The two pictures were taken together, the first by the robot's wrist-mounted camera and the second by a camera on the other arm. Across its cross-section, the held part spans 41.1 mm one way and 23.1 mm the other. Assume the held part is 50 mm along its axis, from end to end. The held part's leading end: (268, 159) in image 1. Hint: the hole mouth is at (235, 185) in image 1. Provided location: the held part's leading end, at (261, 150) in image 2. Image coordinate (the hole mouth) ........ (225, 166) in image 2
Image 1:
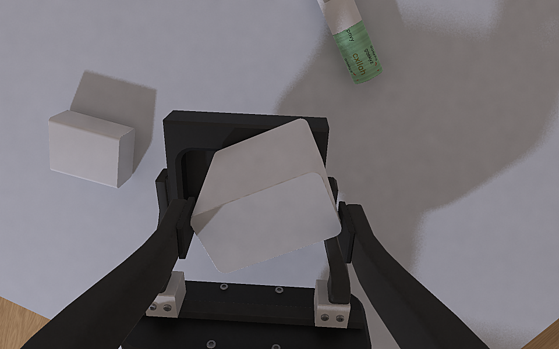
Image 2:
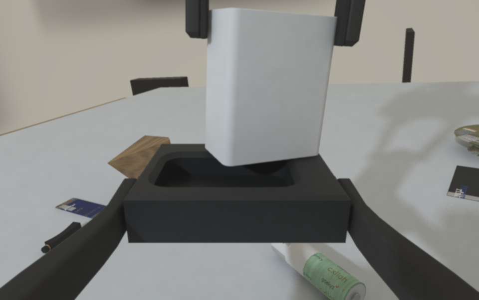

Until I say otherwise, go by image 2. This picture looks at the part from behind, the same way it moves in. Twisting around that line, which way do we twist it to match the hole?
Clockwise.
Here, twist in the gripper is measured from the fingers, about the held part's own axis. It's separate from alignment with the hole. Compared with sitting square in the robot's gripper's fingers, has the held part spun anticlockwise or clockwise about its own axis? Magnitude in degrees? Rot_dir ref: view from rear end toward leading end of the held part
anticlockwise, 25 degrees
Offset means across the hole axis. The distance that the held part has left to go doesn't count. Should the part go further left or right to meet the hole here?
left
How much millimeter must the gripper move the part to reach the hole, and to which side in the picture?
14 mm to the left
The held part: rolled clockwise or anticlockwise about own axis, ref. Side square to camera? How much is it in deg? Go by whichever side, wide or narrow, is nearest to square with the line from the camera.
anticlockwise, 30 degrees
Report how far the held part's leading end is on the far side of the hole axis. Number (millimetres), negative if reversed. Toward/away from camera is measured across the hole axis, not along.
14
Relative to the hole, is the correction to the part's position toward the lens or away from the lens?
Toward the lens
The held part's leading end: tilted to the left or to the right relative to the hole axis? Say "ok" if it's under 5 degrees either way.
ok
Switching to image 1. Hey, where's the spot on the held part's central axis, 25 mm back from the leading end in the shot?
(267, 186)
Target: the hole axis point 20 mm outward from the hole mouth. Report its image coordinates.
(227, 208)
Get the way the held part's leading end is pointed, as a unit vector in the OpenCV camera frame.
[-0.01, -0.42, 0.91]
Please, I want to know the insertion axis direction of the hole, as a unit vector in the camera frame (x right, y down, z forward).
[0.04, -0.42, 0.91]
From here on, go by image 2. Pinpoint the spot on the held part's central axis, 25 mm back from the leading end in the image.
(266, 87)
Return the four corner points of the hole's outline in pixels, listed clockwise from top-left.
(167, 152), (285, 152), (297, 184), (149, 184)
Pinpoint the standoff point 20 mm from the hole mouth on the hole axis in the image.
(224, 112)
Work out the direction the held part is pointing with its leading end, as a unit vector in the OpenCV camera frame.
[-0.05, 0.94, 0.33]
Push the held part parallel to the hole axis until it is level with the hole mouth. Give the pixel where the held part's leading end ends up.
(261, 153)
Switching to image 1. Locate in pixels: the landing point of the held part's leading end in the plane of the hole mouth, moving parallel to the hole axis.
(268, 158)
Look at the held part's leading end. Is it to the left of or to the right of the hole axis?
right
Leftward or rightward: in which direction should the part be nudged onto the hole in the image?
Leftward
